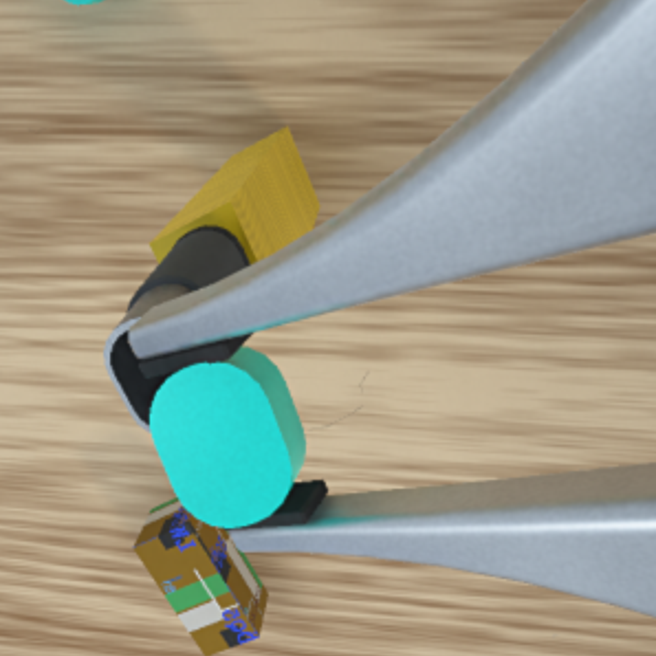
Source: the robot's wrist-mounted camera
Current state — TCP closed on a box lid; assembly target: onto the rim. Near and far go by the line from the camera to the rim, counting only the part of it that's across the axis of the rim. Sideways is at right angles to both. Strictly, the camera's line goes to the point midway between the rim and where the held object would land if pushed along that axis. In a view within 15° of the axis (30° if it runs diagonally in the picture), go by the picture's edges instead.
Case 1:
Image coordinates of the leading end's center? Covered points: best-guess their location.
[240, 424]

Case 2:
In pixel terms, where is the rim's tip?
[156, 378]

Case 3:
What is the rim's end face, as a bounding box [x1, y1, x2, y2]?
[103, 316, 208, 436]

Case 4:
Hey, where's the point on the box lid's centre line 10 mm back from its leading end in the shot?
[226, 441]

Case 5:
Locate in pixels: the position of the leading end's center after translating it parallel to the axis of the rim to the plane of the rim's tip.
[243, 418]

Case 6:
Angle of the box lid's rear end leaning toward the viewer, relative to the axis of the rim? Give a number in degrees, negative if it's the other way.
6.1

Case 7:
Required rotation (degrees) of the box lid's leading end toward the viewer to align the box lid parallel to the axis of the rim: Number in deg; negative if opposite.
6.1

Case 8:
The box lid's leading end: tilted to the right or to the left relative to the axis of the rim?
Right

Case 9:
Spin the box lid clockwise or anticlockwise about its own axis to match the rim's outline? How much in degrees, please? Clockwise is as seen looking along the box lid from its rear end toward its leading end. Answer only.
Anticlockwise, 2.1 degrees

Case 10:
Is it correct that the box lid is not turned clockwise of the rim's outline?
No

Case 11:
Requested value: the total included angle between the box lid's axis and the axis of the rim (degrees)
9.9 degrees
